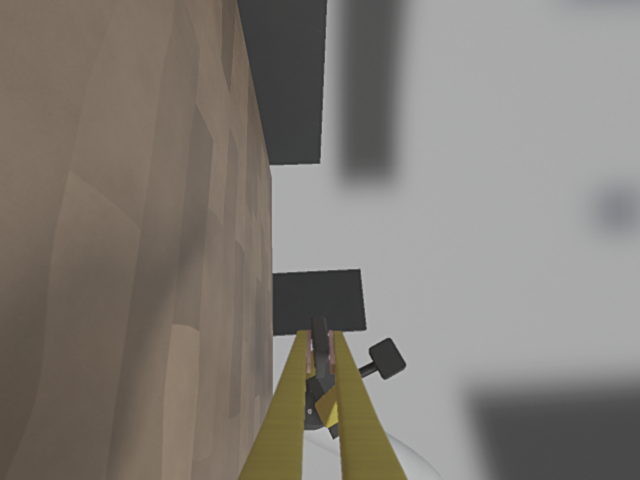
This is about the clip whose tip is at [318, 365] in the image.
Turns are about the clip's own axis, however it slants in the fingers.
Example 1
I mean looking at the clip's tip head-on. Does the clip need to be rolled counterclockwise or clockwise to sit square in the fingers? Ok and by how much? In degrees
7° counterclockwise
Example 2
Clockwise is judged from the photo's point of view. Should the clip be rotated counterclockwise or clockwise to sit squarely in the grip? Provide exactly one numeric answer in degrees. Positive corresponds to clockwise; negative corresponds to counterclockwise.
7
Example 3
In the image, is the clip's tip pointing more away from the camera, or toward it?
away
